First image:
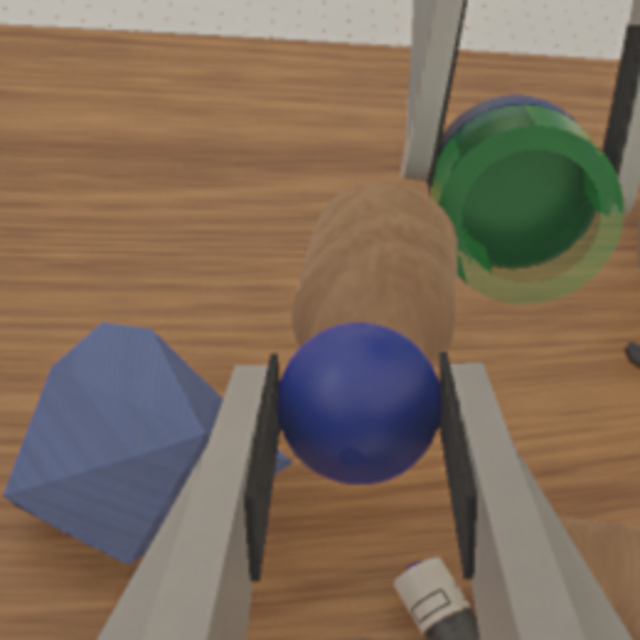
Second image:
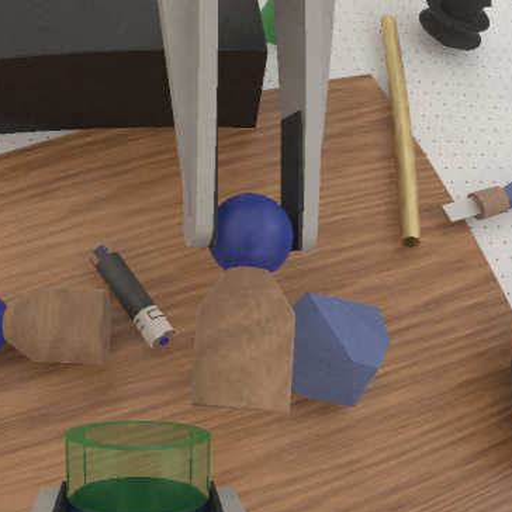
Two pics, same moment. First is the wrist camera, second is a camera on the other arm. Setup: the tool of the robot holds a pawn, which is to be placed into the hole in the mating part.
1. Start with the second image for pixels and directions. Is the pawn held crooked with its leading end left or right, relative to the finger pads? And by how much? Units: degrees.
6° left

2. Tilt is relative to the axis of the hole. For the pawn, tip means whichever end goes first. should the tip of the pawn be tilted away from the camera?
yes

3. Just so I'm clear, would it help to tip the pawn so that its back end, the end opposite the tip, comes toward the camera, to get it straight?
Yes

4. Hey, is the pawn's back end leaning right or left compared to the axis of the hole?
right

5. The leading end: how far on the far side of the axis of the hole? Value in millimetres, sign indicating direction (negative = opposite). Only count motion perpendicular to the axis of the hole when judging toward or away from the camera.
+10.6

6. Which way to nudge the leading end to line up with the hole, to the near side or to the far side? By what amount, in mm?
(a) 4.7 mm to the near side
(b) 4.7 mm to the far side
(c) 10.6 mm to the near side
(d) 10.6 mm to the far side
c

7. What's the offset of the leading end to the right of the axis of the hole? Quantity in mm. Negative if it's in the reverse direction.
+25.6
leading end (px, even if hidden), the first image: x=384, y=245
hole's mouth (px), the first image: x=531, y=217
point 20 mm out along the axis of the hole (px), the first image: x=551, y=259
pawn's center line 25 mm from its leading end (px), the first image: x=372, y=321
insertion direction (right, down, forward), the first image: [-0.03, -0.23, 0.97]
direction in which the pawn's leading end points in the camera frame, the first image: [0.07, -0.35, 0.93]
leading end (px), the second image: x=239, y=408
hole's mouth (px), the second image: x=137, y=433
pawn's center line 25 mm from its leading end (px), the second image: x=246, y=313
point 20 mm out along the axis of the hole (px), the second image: x=137, y=351
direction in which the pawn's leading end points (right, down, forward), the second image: [-0.08, 0.99, -0.09]
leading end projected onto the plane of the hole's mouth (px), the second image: x=239, y=426
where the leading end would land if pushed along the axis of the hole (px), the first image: x=384, y=236
